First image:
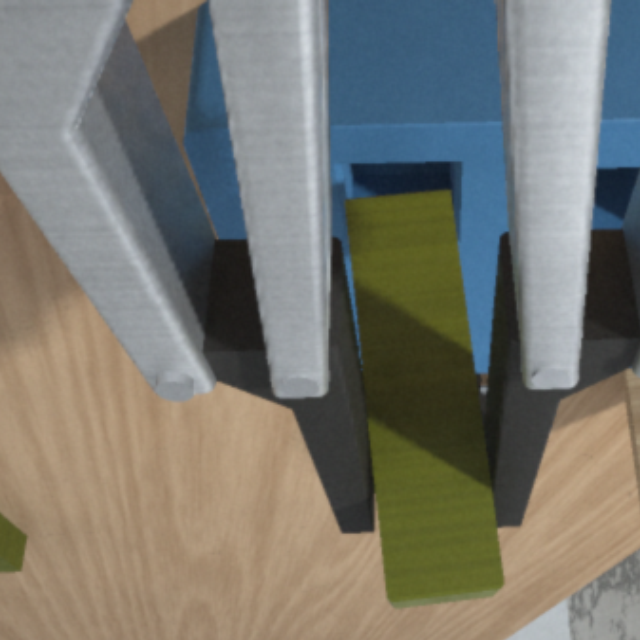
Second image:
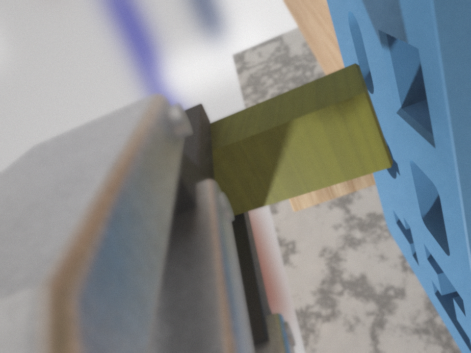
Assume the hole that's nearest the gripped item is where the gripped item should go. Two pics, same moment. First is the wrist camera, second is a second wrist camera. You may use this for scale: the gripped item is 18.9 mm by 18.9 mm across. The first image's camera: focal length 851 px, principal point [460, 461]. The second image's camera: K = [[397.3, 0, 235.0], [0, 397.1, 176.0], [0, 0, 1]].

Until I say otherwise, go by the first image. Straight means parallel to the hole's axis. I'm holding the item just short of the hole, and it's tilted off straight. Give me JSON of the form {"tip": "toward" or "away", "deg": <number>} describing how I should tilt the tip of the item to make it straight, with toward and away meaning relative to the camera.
{"tip": "away", "deg": 11}

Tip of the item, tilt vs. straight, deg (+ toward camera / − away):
11°

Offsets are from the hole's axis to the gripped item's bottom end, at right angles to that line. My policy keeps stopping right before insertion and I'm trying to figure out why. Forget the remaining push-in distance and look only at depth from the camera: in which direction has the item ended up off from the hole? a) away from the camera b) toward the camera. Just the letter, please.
b

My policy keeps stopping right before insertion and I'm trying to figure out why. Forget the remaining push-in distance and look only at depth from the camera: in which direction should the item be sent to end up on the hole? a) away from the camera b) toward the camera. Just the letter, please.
a

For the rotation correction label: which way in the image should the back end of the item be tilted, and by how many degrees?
Left, 5°
